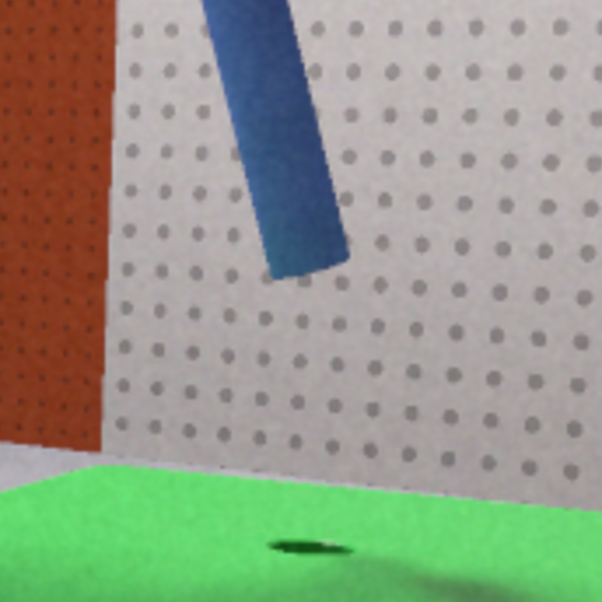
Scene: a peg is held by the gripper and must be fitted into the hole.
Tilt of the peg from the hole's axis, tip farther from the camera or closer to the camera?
Farther

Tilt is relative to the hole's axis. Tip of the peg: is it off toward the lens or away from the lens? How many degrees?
Away from the lens, 6.6°

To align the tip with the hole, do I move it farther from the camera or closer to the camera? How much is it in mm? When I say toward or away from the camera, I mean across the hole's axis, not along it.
Can't tell exactly from this view: probably between 8.0 mm closer and 3.0 mm farther. A closer look or another angle would help.

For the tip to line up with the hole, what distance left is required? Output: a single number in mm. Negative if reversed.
-1.9

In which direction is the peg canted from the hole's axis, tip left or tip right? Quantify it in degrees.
16.7° right

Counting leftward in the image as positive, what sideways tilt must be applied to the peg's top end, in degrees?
-16.7°
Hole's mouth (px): (311, 546)
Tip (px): (310, 267)
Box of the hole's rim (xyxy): [268, 539, 354, 555]
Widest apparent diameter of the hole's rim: 87 px
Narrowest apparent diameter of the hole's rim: 15 px
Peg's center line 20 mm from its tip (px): (270, 106)
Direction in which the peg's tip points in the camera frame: [0.27, 0.94, 0.23]
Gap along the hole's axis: 34.7 mm
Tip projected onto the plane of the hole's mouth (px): (295, 548)
